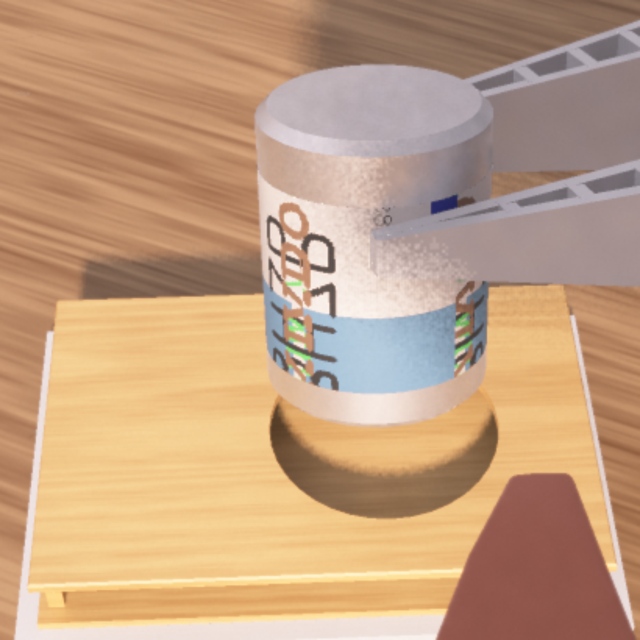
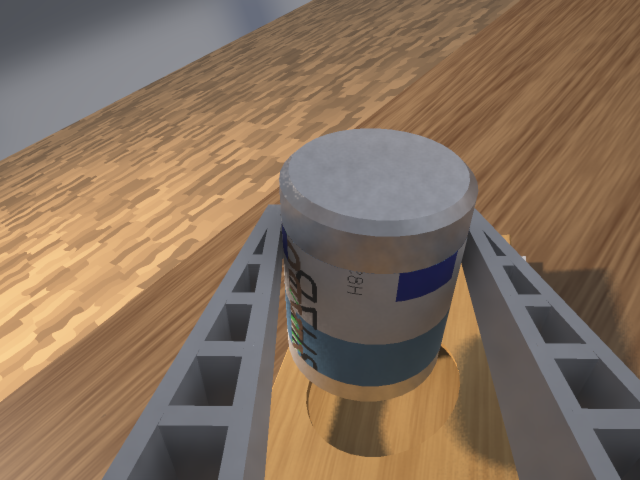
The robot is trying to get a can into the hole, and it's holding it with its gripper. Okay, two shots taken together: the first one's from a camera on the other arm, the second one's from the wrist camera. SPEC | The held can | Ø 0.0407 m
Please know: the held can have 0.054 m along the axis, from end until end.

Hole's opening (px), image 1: (383, 426)
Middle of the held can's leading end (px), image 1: (376, 375)
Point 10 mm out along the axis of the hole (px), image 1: (384, 392)
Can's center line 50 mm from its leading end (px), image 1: (374, 123)
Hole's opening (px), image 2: (379, 383)
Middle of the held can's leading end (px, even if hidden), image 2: (362, 340)
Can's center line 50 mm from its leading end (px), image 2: (376, 184)
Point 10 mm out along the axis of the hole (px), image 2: (371, 360)
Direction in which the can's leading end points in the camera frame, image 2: [0.00, 0.78, 0.62]
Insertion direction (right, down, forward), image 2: [0.30, 0.79, 0.53]
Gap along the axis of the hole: 16.4 mm
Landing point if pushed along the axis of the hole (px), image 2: (377, 378)
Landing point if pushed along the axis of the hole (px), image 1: (375, 431)
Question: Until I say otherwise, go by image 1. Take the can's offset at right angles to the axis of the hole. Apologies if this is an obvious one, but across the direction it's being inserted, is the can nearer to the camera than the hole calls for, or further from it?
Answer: nearer
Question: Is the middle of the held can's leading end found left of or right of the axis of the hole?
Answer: Left
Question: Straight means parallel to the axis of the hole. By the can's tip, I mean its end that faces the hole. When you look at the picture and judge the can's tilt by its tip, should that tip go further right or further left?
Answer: The tip should go further left.
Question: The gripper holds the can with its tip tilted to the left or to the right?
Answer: The tip is tilted to the right.
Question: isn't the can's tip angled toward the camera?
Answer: yes
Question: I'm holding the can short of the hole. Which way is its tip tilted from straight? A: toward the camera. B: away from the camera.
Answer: A
